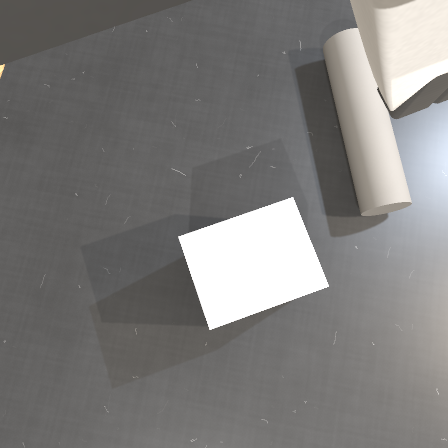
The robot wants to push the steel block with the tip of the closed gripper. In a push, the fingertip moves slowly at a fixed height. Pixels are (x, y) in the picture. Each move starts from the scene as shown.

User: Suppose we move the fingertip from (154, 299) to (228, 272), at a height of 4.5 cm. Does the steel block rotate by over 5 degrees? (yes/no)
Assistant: no

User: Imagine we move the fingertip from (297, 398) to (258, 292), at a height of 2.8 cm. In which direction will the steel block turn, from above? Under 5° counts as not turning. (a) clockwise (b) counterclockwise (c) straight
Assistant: c

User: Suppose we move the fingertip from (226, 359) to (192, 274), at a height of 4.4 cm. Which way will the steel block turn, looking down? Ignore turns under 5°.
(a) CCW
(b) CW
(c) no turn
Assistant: b
